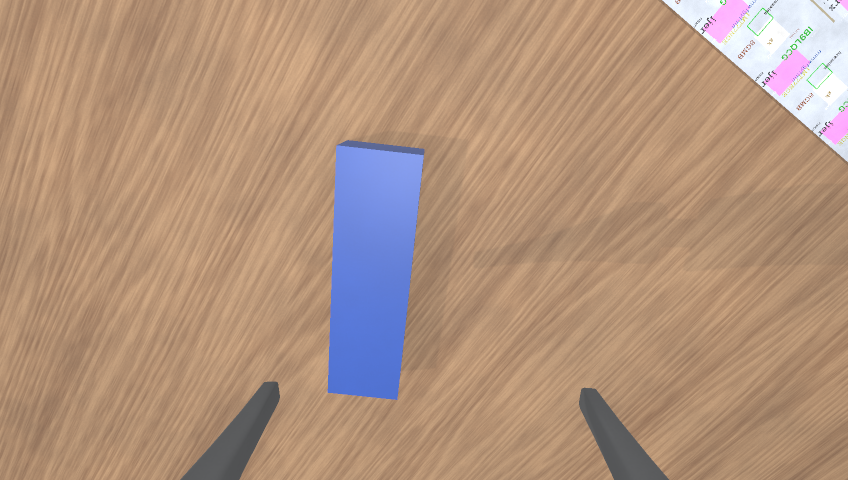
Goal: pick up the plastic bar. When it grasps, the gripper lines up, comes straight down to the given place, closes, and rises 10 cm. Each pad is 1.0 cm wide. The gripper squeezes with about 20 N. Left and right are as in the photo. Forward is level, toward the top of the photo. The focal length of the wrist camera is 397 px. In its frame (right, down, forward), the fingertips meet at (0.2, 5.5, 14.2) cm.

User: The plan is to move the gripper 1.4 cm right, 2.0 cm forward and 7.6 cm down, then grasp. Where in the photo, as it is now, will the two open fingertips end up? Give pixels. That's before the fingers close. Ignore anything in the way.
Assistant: (353, 259) and (560, 262)

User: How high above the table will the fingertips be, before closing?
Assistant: 1.7 cm

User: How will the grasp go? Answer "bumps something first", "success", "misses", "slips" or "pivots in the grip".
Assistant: bumps something first

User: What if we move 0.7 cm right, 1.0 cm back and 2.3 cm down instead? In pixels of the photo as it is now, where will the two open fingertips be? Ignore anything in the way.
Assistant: (317, 373) and (573, 378)
